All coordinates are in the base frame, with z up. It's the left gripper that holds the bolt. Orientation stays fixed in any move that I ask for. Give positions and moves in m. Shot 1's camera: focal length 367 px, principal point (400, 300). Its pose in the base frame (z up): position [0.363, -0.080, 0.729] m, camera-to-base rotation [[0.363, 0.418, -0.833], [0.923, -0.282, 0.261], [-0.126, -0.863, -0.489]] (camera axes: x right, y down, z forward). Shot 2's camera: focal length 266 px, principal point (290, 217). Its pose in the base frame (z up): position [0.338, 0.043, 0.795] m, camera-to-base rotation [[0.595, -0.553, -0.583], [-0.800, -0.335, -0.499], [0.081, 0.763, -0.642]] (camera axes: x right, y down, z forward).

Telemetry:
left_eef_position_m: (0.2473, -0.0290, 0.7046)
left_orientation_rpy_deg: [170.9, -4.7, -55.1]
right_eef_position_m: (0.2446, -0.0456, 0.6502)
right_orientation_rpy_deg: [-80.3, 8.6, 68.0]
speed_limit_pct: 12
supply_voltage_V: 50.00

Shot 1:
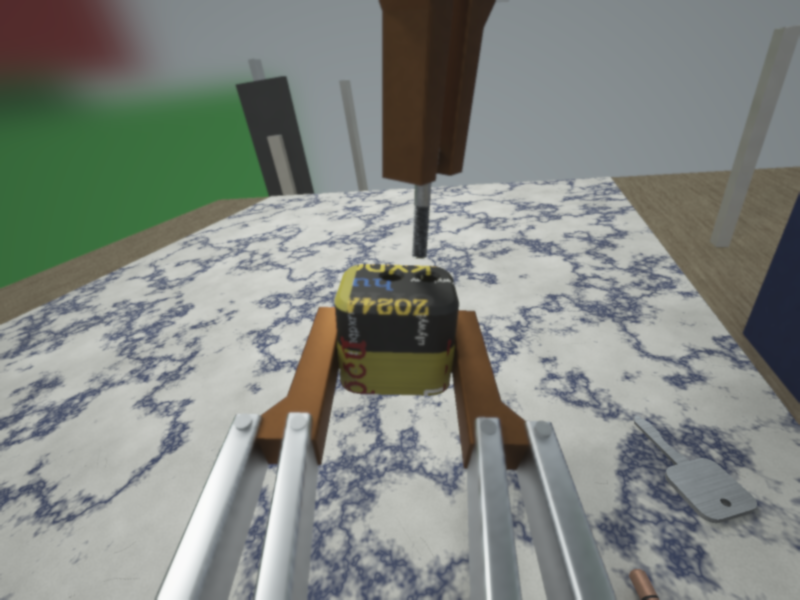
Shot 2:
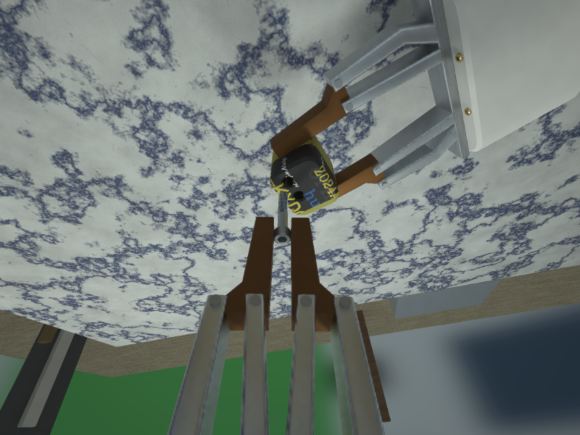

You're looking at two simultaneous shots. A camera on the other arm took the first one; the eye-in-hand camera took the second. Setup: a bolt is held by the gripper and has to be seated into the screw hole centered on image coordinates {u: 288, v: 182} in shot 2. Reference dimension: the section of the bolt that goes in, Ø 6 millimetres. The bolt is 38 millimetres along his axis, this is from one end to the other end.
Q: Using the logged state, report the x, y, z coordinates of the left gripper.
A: (0.2473, -0.0290, 0.7046)
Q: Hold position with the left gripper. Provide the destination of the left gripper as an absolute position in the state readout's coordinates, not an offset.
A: (0.2473, -0.0290, 0.7046)
